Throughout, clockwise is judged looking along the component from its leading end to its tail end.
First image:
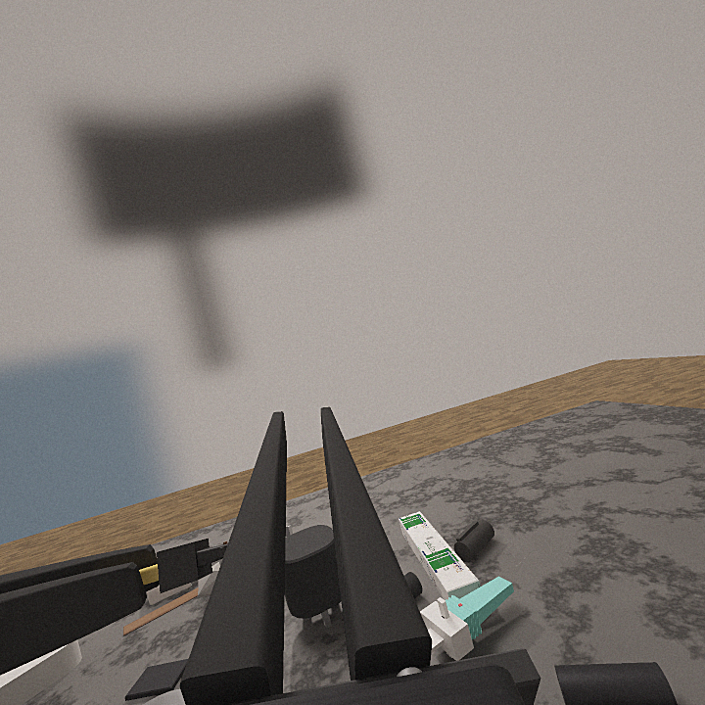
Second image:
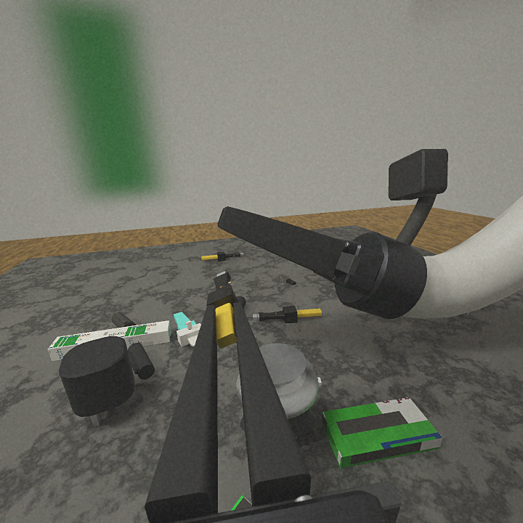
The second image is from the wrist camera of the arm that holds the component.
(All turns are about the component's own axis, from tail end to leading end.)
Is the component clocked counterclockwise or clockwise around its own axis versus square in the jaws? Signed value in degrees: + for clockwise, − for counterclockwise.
20

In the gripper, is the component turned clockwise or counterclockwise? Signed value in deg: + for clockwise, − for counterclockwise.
20
